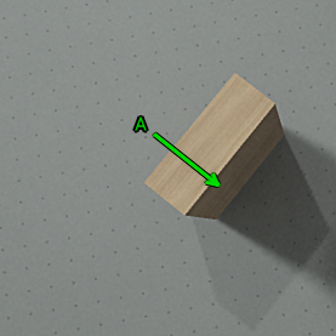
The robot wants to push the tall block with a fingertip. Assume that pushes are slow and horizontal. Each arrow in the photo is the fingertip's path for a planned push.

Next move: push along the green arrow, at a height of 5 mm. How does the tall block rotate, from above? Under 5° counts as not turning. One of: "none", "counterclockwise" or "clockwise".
counterclockwise
